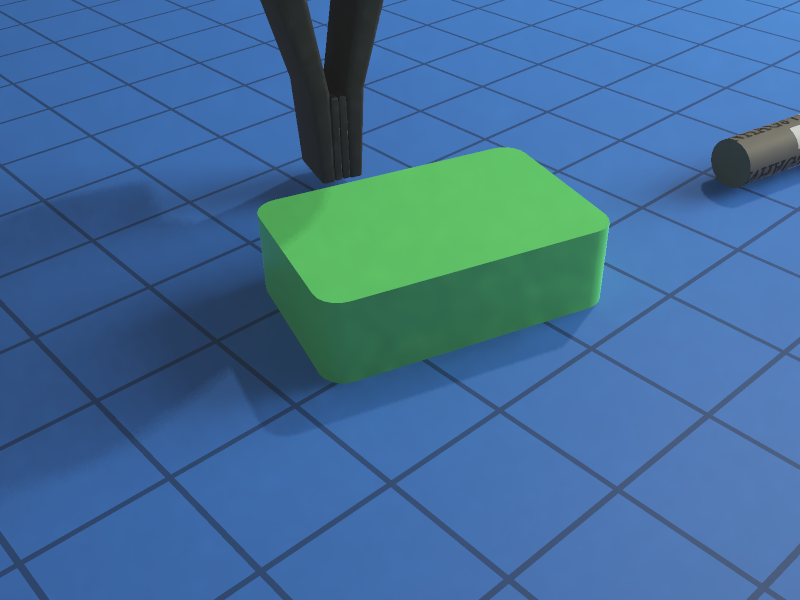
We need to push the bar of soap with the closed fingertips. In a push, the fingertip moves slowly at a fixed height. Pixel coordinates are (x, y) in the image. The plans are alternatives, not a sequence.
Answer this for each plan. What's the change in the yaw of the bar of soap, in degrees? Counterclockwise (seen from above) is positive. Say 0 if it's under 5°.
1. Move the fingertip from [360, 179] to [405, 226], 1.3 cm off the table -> 0
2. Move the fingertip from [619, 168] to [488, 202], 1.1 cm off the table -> 6
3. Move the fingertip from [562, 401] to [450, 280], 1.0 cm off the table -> 0
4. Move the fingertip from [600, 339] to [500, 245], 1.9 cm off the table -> 12
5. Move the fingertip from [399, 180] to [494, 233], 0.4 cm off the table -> -24
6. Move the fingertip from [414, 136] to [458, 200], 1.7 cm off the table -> -12
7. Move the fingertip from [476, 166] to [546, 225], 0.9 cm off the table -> -29
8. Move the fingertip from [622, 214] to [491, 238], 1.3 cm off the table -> 0
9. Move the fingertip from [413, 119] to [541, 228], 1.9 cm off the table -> -44
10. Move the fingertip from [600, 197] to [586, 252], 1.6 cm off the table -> -17
